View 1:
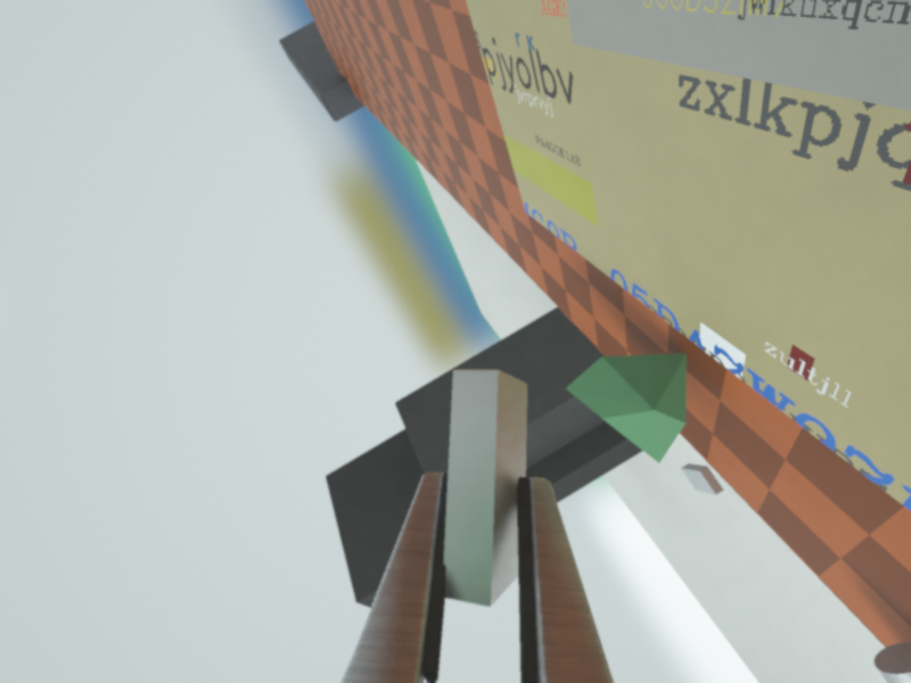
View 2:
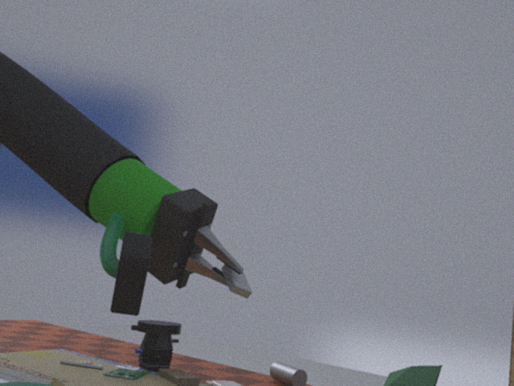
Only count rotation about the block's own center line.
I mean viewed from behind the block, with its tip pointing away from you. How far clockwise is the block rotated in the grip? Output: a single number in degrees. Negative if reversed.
-18
